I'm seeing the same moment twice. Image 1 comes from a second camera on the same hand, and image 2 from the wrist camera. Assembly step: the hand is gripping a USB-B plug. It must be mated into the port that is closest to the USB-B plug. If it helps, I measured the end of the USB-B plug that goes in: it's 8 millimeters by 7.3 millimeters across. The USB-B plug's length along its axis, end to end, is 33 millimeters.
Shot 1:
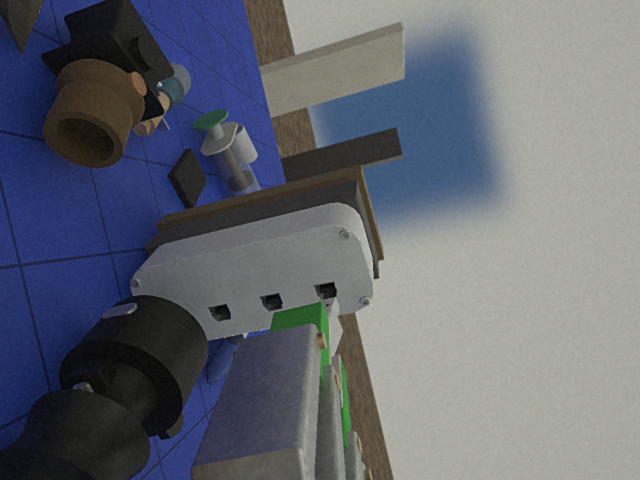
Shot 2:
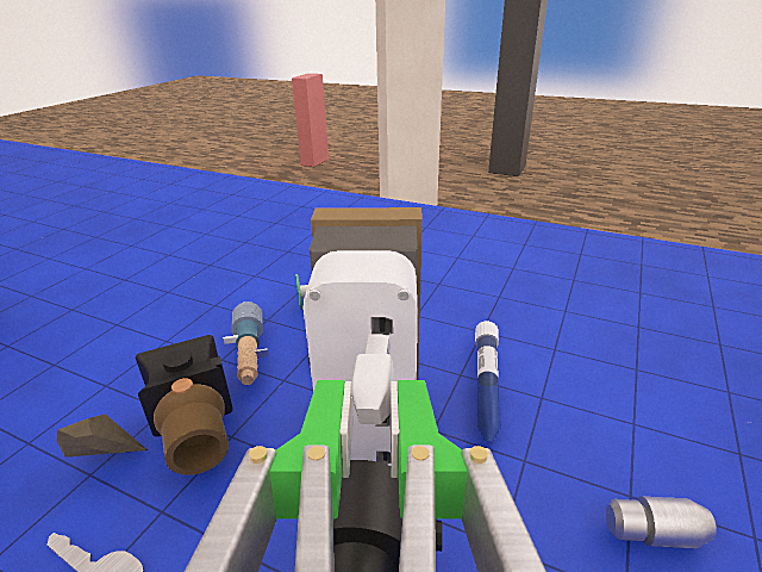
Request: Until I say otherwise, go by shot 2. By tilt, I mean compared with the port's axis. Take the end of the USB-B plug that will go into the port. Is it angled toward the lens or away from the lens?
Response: Toward the lens
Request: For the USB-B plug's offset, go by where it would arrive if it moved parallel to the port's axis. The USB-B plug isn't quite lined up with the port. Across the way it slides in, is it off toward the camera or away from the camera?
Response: toward
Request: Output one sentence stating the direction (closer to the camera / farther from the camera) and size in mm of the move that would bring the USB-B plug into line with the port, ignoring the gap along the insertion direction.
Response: Move it 2.5 mm farther from the camera.
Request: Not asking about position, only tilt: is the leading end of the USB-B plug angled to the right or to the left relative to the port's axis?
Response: right
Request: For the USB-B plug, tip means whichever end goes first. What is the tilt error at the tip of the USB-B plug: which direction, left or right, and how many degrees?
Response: Right, 4°
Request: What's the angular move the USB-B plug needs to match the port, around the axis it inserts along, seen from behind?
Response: 6 degrees clockwise
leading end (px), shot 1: [330, 306]
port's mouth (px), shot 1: [326, 291]
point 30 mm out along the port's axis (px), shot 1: [321, 333]
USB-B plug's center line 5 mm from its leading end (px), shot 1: [327, 312]
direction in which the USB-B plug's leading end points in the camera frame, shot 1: [0.26, -0.40, 0.88]
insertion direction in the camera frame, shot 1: [0.08, -0.44, 0.90]
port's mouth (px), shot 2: [382, 326]
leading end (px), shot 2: [380, 341]
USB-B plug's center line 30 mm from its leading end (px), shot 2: [370, 408]
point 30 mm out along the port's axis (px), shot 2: [379, 378]
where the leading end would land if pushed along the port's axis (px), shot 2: [381, 321]
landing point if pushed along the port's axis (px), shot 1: [332, 289]
